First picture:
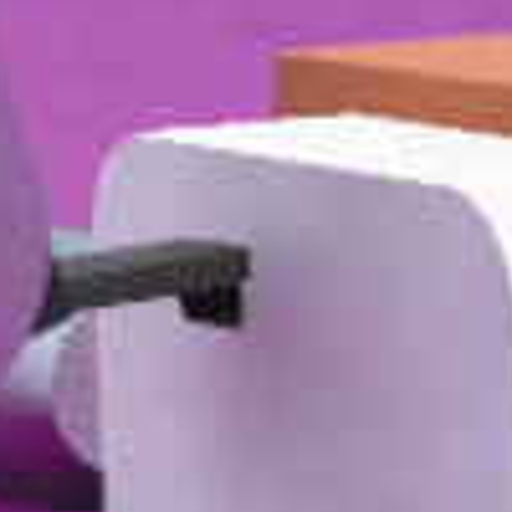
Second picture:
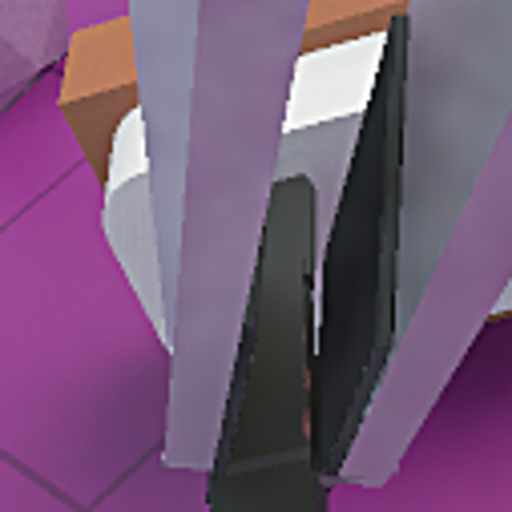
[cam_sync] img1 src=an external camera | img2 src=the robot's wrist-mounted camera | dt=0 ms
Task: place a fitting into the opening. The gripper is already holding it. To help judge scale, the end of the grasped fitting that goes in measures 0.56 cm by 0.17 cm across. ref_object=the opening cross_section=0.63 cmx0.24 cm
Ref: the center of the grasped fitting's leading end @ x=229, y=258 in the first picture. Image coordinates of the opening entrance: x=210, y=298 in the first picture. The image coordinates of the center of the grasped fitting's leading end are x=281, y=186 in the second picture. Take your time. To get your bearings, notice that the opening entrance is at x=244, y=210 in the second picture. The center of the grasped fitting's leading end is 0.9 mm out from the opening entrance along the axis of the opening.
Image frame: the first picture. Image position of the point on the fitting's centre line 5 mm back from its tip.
x=118, y=276
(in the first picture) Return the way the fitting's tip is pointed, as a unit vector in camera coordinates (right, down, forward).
[0.85, -0.16, 0.51]
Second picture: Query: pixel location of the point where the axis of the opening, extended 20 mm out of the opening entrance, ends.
x=234, y=376
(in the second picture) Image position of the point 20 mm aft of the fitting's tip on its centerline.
x=275, y=364
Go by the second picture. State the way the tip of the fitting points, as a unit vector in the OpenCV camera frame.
[0.07, -0.75, 0.66]
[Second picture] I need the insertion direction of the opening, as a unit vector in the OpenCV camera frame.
[0.07, -0.71, 0.70]
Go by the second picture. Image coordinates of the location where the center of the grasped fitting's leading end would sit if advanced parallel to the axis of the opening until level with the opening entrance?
x=282, y=179
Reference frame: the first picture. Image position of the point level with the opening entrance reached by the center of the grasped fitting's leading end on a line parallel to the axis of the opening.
x=249, y=256
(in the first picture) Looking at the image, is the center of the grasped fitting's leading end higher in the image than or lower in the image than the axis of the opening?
higher
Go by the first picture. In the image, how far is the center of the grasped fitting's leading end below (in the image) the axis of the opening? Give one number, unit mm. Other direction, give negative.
-2
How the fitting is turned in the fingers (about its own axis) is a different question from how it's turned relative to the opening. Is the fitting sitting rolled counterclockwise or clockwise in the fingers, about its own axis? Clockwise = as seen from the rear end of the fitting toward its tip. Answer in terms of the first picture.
counterclockwise
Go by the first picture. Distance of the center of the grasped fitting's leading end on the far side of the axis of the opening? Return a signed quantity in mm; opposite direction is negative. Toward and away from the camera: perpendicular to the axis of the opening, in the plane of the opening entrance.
-4
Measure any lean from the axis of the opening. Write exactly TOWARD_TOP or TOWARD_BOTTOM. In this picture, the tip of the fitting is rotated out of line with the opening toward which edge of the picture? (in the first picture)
TOWARD_TOP
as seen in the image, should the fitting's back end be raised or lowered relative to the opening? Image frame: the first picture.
it should be raised.
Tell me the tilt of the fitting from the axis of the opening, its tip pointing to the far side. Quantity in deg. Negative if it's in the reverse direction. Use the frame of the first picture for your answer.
-2
